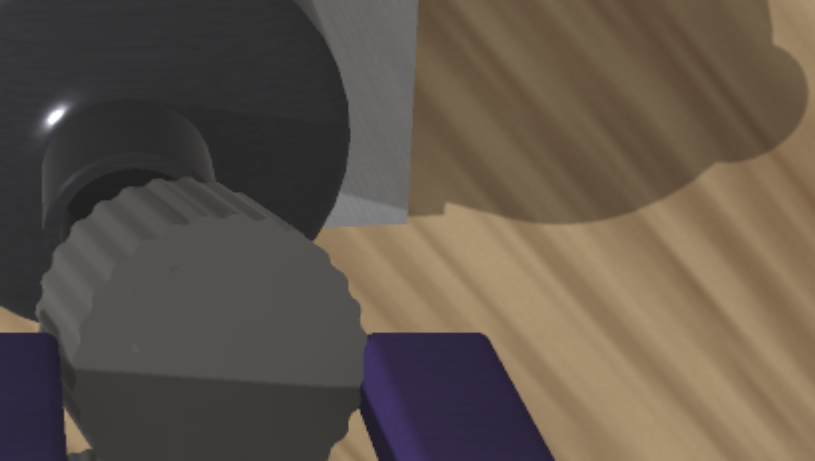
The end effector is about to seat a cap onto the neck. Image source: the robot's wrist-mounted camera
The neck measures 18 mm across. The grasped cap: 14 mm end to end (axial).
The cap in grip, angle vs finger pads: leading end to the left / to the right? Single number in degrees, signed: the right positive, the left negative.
-10

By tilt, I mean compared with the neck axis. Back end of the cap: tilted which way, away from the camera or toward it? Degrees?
Toward the camera, 16°

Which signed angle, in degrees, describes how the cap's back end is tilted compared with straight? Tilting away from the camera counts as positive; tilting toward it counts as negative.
-16°

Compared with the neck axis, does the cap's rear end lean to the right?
yes

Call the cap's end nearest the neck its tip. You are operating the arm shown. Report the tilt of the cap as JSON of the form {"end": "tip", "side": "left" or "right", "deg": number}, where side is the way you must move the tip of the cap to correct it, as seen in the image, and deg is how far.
{"end": "tip", "side": "right", "deg": 13}

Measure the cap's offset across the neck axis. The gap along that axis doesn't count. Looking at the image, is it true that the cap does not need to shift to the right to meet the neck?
Yes

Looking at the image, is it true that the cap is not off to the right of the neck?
No

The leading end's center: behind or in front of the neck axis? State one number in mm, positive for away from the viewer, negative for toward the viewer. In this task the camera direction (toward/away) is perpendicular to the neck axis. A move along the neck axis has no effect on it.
-6

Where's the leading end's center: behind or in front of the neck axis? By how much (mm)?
6 mm in front

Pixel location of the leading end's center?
(172, 315)

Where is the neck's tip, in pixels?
(134, 233)

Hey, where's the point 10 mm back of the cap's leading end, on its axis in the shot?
(206, 349)

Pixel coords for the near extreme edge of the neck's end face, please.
(123, 155)

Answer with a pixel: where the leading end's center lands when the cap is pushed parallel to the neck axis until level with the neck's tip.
(152, 180)

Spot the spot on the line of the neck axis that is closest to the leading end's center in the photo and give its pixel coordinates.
(151, 373)
